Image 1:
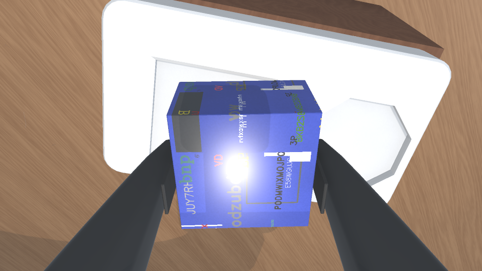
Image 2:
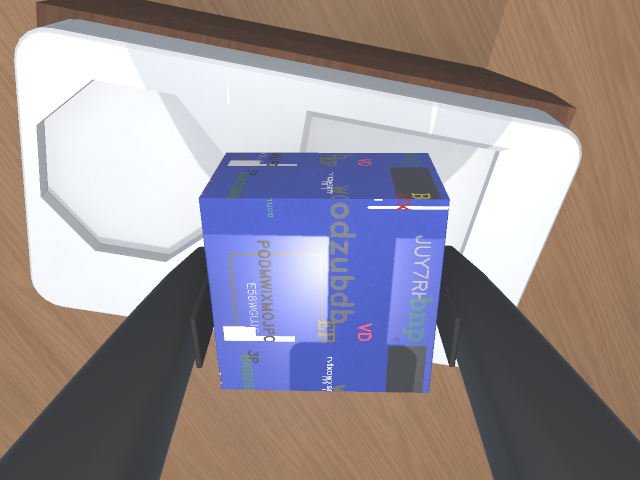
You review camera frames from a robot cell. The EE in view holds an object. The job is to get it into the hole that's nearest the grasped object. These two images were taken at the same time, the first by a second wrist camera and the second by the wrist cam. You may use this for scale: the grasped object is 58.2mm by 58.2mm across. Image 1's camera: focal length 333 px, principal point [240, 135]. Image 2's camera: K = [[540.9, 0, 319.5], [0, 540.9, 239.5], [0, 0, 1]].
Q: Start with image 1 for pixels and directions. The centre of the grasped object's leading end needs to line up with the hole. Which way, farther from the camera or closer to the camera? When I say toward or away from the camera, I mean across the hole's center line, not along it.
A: Farther
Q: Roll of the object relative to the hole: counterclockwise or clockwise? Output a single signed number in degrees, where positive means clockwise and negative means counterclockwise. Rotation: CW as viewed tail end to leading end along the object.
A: -11
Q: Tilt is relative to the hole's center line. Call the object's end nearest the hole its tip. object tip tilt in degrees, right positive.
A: -2
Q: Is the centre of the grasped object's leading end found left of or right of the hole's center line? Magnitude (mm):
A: Right, 19.2 mm
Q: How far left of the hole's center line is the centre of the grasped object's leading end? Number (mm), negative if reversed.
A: -19.2
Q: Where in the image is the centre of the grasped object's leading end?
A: [242, 135]
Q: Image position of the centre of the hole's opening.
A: [206, 124]
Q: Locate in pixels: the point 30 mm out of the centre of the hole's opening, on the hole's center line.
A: [200, 153]
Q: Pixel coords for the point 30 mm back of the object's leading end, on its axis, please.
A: [244, 169]
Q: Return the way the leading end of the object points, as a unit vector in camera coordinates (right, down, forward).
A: [-0.02, -0.50, 0.87]
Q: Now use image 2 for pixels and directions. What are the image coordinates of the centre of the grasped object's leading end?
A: [326, 242]
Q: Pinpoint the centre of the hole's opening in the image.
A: [384, 222]
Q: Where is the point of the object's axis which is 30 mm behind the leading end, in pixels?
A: [324, 294]
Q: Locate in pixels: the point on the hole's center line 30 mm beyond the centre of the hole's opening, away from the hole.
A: [395, 269]
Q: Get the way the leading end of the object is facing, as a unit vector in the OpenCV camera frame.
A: [0.03, -0.45, 0.89]
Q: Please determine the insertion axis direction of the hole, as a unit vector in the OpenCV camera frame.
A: [0.01, -0.47, 0.88]
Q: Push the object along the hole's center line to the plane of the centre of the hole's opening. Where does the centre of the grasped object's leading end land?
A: [326, 223]
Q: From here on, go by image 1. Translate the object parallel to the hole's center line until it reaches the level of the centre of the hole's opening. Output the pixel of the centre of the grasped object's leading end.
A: [242, 123]
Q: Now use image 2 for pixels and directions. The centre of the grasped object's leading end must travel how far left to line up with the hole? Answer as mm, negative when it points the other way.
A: -19.3
